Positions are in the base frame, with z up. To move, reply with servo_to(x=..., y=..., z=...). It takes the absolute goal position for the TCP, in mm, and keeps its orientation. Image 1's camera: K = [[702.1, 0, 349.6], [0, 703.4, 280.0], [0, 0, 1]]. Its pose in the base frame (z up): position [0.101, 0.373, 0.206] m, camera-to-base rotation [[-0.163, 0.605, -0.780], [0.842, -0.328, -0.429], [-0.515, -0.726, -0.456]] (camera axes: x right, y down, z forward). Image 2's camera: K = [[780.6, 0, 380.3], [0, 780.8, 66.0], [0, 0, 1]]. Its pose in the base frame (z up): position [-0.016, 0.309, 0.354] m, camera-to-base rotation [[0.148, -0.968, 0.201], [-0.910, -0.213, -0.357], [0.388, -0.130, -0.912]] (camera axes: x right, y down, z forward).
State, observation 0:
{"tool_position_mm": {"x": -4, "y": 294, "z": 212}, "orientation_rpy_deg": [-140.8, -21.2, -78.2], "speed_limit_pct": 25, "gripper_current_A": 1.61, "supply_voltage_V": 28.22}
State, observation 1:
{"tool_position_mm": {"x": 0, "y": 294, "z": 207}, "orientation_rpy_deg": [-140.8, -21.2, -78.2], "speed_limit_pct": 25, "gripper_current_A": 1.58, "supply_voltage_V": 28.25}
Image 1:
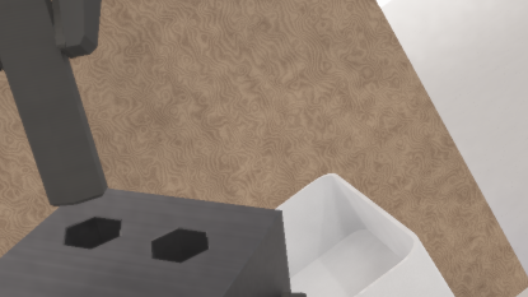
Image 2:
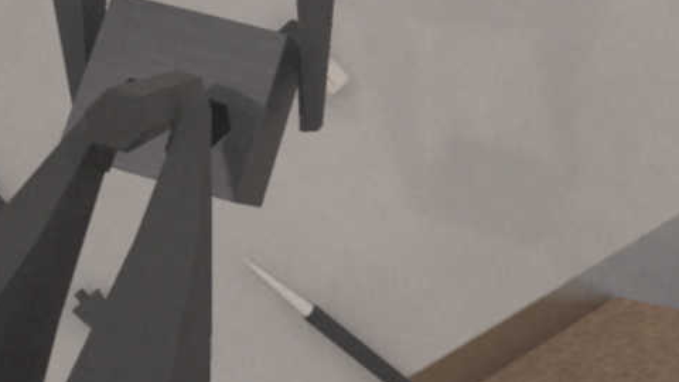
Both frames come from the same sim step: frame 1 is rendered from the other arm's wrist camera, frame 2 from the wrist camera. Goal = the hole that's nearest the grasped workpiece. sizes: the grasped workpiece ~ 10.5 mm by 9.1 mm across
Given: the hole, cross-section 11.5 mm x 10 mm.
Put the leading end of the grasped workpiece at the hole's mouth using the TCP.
servo_to(x=-4, y=287, z=200)

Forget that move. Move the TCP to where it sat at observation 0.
servo_to(x=-4, y=294, z=212)
